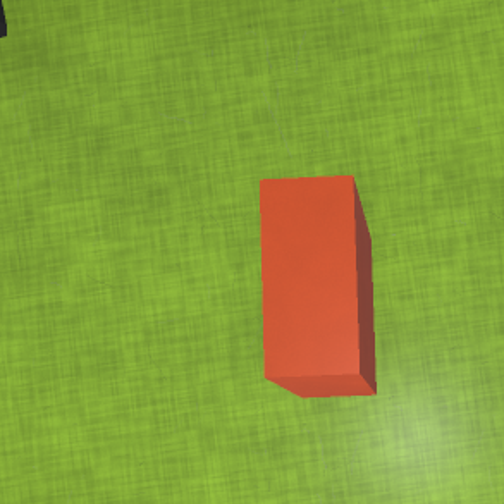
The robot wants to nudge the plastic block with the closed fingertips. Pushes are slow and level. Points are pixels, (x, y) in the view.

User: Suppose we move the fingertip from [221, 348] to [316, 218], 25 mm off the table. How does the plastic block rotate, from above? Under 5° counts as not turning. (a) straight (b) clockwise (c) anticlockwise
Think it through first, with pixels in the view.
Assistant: In the view, it goes mostly up.
The center of mass is at [324, 299].
The push's line passes left of the center of mass.
Pushing up, left of the center of mass, turns it clockwise.
Answer: b
